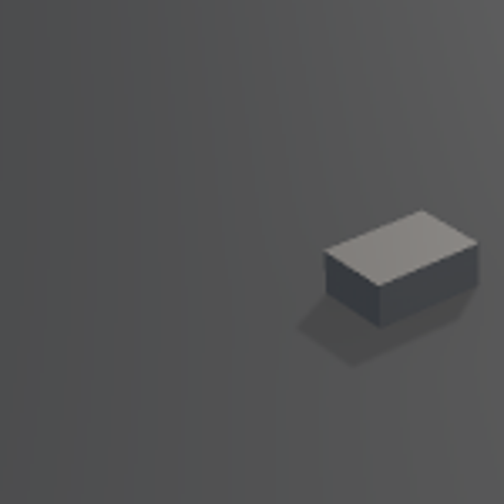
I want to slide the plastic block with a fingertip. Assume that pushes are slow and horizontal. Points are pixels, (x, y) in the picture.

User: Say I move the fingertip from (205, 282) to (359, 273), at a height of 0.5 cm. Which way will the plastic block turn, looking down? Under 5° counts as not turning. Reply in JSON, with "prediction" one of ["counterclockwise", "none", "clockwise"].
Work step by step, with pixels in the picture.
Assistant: In the picture, it goes mostly right.
The center of mass is at (401, 268).
The push's line passes through the center of mass.
Pushing right, through the center of mass, slides it with almost no turn.
Answer: {"prediction": "none"}
